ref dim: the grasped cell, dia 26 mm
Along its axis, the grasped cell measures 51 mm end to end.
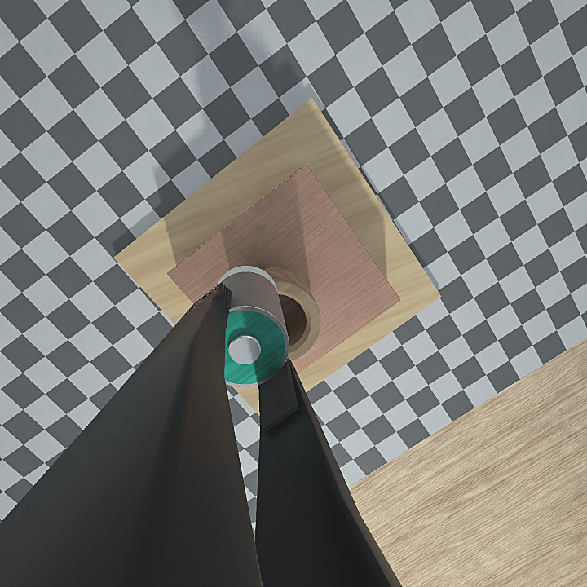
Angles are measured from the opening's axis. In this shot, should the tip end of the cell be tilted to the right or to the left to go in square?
It should be tilted to the right.
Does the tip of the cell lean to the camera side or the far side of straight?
It leans to the camera side, by 2°.
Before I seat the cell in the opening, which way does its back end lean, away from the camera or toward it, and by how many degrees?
Away from the camera, by 2 degrees.
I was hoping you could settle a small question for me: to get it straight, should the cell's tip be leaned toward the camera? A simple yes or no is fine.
No
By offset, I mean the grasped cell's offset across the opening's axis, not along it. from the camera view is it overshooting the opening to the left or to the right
to the left
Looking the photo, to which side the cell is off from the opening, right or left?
Left
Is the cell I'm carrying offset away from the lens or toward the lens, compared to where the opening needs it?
It's offset toward the lens.
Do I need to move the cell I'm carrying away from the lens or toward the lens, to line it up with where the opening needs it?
I need to move it away from the lens.
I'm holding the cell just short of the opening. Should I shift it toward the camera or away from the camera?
I should shift it away from the camera.
